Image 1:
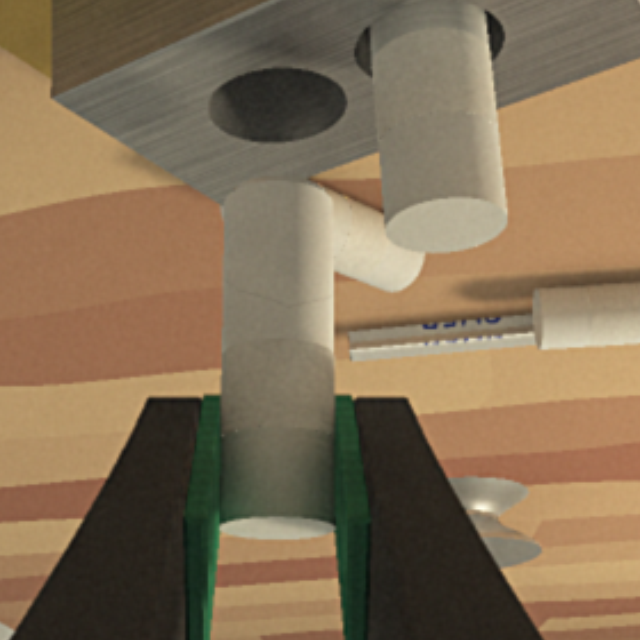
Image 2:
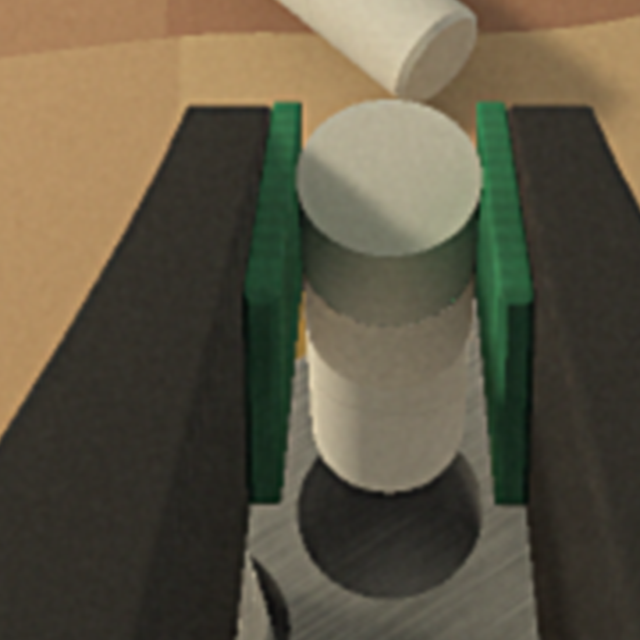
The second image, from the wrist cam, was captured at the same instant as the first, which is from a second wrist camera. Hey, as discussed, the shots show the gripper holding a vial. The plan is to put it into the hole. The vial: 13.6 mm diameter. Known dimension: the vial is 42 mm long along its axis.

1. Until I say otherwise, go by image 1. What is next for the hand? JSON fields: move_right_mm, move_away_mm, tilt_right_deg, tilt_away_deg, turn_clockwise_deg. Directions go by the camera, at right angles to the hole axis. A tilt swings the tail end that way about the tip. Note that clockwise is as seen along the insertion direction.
{"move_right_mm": 0.5, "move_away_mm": -3.8, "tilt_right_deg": 3, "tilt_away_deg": -2, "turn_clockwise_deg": 0}
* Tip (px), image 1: x=278, y=197
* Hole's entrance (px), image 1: x=277, y=107
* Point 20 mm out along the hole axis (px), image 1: x=284, y=252
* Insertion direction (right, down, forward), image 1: [-0.04, -0.95, 0.31]
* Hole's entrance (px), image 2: x=389, y=509
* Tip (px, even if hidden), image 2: x=388, y=426
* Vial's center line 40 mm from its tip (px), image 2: x=389, y=192
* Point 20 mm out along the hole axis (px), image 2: x=378, y=424
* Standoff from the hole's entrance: 11 mm
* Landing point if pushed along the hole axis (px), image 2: x=393, y=470
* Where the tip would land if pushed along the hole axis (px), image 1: x=274, y=123

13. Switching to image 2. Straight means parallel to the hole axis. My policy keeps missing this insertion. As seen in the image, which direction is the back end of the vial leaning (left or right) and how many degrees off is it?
Right, 3 degrees

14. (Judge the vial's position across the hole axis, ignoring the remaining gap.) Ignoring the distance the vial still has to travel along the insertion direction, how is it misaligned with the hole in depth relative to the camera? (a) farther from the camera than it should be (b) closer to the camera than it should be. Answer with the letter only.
a
